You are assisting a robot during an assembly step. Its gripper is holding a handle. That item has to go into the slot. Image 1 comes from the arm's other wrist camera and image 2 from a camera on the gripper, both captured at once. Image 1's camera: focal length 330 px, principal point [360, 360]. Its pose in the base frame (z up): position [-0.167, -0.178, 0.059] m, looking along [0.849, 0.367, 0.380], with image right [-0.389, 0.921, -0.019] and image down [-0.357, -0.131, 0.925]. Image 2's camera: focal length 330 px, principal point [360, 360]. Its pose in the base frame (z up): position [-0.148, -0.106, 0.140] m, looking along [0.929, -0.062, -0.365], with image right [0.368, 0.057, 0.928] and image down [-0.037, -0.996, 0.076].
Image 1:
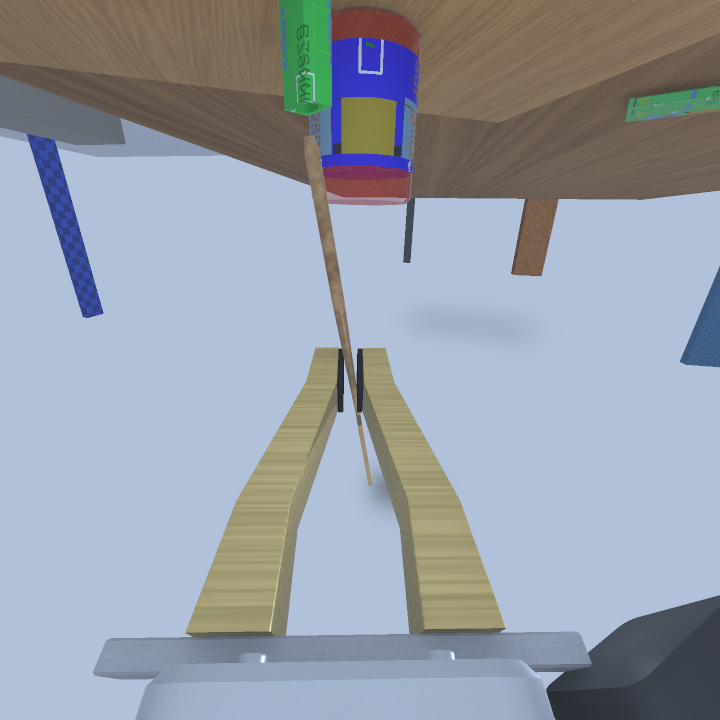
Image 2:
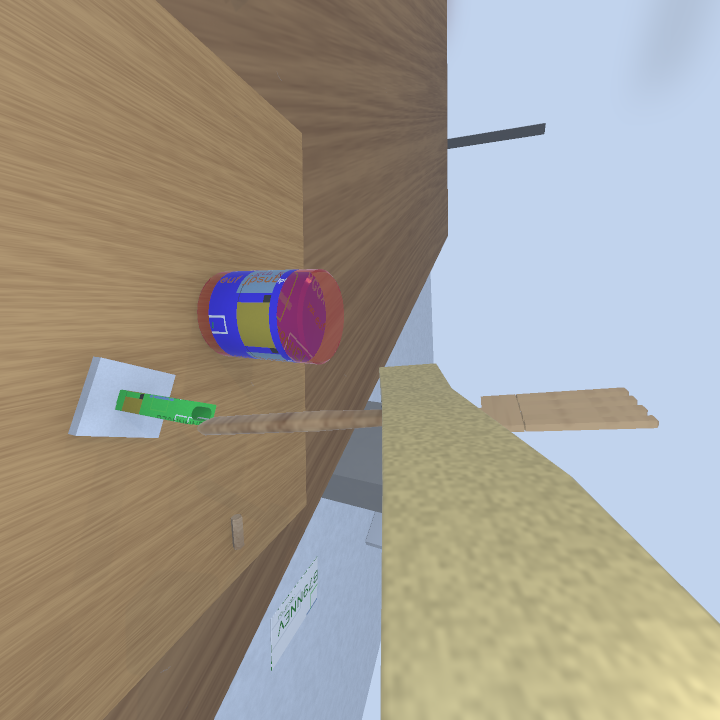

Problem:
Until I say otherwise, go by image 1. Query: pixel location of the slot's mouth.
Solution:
[307, 108]
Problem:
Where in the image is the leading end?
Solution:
[309, 137]
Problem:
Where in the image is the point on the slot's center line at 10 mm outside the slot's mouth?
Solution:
[309, 144]
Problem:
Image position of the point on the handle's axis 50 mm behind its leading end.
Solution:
[336, 292]
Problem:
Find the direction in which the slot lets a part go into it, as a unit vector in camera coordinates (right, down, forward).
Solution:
[0.02, -0.92, -0.38]
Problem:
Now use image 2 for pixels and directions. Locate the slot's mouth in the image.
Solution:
[201, 413]
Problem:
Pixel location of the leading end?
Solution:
[202, 426]
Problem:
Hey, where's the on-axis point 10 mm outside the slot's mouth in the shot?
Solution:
[219, 417]
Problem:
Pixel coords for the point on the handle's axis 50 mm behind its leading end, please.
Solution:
[310, 421]
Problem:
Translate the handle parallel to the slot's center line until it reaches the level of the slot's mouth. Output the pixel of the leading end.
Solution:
[185, 422]
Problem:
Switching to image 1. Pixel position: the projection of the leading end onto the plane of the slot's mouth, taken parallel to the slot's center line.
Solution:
[308, 99]
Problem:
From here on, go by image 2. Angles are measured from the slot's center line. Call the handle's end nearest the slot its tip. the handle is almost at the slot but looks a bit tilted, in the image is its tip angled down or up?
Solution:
its tip is angled down.
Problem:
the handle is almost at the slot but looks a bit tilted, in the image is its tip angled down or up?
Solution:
its tip is angled down.
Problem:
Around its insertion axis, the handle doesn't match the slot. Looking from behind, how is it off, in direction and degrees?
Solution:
Counter-clockwise by 34°
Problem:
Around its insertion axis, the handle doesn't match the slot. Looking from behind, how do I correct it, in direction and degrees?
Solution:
Clockwise by 34°
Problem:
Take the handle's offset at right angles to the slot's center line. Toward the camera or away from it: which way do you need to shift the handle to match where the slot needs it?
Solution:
Away
